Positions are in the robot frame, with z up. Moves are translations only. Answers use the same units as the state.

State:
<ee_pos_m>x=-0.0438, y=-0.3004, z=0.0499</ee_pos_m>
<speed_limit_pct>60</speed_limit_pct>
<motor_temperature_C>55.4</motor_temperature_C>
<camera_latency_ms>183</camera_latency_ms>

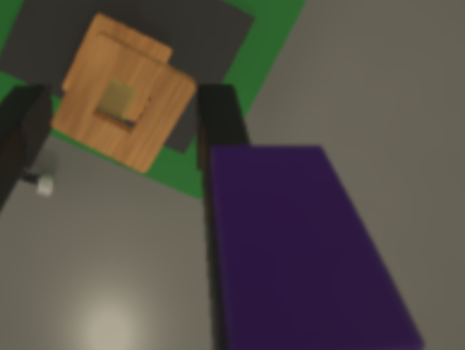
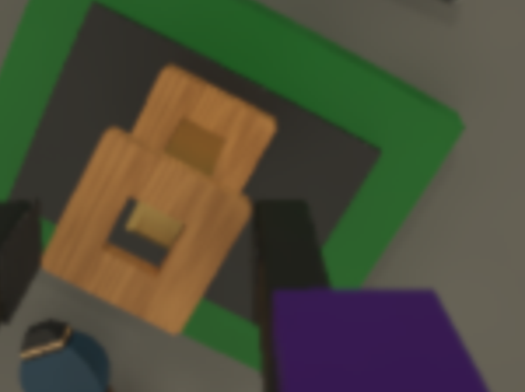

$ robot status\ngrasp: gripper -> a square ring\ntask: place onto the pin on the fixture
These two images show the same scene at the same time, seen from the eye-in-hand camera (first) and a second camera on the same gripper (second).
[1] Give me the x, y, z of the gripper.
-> x=-0.0438, y=-0.3004, z=0.0499
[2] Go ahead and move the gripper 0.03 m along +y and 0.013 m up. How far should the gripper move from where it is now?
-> x=0.0000, y=0.0300, z=0.0130
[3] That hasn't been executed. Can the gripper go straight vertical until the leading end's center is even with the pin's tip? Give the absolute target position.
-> x=-0.0438, y=-0.3004, z=0.0460
